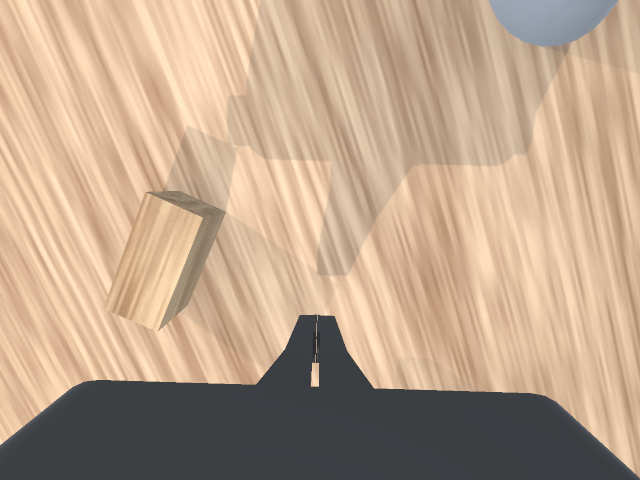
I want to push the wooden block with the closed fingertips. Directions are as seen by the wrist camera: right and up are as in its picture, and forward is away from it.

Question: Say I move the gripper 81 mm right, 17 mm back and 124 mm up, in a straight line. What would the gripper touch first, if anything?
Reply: Nothing

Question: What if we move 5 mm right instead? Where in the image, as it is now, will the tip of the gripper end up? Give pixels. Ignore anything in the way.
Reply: (327, 328)

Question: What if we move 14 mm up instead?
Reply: (316, 299)

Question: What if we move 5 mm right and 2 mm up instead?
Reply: (328, 325)

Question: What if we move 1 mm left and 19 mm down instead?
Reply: (313, 369)

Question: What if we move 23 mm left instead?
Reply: (267, 327)
